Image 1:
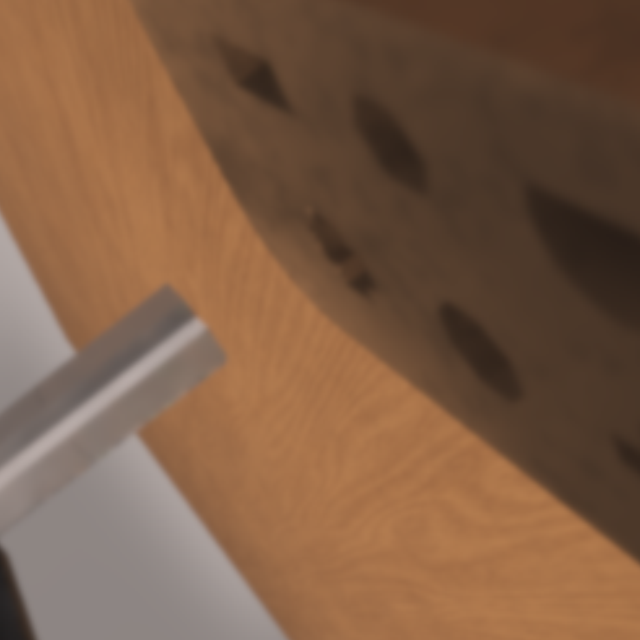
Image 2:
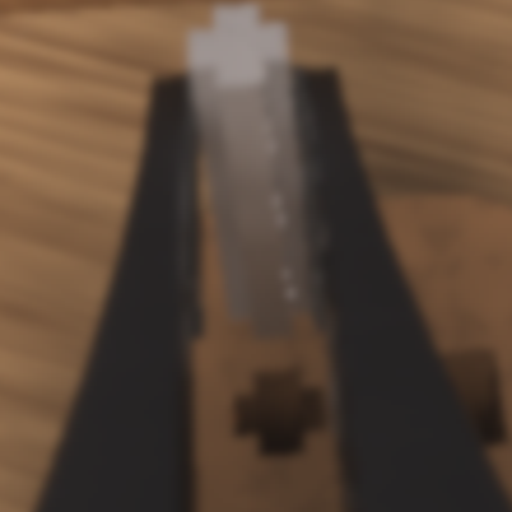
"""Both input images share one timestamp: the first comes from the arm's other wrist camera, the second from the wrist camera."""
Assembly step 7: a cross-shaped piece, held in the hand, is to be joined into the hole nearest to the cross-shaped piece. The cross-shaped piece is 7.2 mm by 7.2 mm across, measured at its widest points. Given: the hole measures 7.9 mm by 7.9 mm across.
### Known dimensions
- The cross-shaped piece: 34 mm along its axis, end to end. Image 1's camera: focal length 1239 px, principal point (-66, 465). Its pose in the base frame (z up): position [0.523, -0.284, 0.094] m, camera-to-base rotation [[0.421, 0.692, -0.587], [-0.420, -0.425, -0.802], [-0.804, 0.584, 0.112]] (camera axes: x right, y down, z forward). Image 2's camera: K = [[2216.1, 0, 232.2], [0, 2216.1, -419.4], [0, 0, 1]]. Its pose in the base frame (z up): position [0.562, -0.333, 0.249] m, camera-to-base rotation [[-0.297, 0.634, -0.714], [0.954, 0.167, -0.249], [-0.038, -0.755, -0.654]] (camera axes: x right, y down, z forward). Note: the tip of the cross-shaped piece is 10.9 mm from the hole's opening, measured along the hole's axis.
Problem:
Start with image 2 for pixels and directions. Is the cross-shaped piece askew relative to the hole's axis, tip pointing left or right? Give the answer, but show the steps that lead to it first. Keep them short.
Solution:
Tip at (272, 299)
30 mm back along its center line: (242, 81)
If it were straight, that would be at (261, 81)
The difference has a component of 18.9 px left
At about 13.33 px/mm, that's 18.9 / 13.33 = 1.4 mm
Its rear end leans asin(1.4 / 30) = 3° that way, so its tip points right
Final answer: right
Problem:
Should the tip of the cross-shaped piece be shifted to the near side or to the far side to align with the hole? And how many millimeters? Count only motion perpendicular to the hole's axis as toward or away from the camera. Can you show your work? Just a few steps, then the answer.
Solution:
Image 2: tip at (272, 299), hole at (279, 411)
Image 1: tip at (197, 322), hole at (341, 257)
Let g be the gap along the axis, d the offset away from image 2's camera, and s the offset to the right in image 2
s ≈ -0.2 mm
In image 2 it looks 8.8 mm out along the axis: 0.48 g + 0.88 d = 8.8
In image 1 it looks 11.4 mm out along the axis: 0.97 g + 0.19 d - 0.14 s = 11.4
Solving: g = 10.9 mm, d = 4.0 mm
Final answer: 4.0 mm to the near side
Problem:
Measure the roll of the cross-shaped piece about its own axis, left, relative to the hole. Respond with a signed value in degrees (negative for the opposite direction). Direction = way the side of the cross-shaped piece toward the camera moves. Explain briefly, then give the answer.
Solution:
Across its tip, its midline runs from (229, 302) to (314, 295)
Matched to the hole, that would run from (229, 303) to (314, 295)
So it's rolled about 1° left
Final answer: 1
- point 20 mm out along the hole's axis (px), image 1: (121, 414)
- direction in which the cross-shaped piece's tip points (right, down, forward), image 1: [0.78, -0.61, -0.14]
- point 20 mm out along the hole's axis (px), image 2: (273, 283)
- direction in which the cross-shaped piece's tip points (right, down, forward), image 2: [0.09, 0.75, 0.65]
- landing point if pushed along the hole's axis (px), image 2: (275, 367)
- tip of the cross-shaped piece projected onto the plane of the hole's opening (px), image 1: (313, 238)
